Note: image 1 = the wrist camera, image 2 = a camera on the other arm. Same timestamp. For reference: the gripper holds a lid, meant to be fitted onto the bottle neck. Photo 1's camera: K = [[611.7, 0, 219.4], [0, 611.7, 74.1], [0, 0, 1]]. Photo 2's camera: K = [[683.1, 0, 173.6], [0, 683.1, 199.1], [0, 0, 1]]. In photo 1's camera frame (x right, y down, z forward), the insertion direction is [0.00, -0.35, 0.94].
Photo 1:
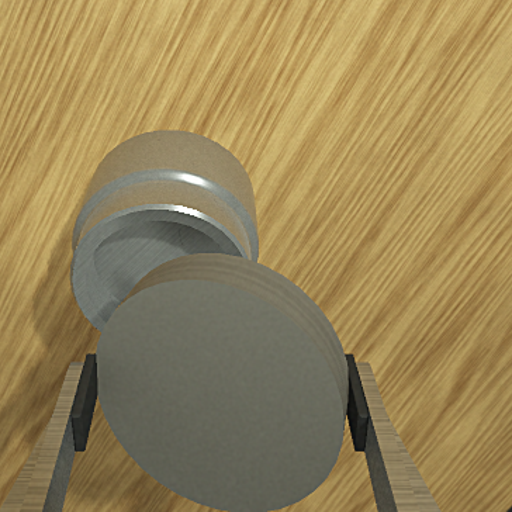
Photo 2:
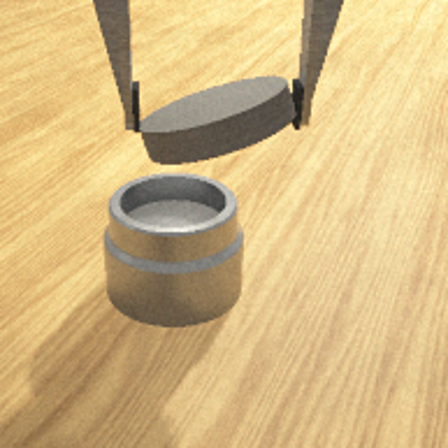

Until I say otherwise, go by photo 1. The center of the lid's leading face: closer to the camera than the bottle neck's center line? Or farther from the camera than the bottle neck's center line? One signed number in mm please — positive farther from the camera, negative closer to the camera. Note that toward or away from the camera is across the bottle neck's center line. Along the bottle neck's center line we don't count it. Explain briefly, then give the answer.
Photo 1: leading end at (227, 363), bottle neck at (160, 284)
Photo 2: leading end at (220, 133), bottle neck at (173, 200)
Let g be the gap along the axis, d the offset away from photo 1's camera, and s the offset to the right in photo 1
s ≈ 17.2 mm
In photo 1 it looks 15.0 mm out along the axis: 0.64 g + 0.76 d - 0.06 s = 15.0
In photo 2 it looks 23.2 mm out along the axis: 0.88 g - 0.48 d - 0.02 s = 23.2
Solving: g = 26.2 mm, d = -1.0 mm
So: -1.0
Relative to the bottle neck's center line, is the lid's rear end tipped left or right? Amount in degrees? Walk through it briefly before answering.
Leading end at (227, 363)
10 mm back along its center line: (213, 394)
If it were straight, that would be at (227, 402)
The difference has a component of 14.3 px left
At about 4.8 px/mm, that's 14.3 / 4.8 = 3.0 mm
Its rear end leans asin(3.0 / 10) = 17° that way, so its leading end points right
So: 17 degrees left
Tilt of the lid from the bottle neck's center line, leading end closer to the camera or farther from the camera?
Farther
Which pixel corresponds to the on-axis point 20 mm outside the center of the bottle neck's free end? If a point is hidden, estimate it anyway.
(153, 342)
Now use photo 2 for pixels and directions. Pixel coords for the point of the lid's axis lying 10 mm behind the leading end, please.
(212, 107)
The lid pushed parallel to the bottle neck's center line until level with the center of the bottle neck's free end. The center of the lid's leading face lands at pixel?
(219, 199)
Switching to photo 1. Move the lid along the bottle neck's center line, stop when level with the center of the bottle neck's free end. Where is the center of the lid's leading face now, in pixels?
(226, 284)
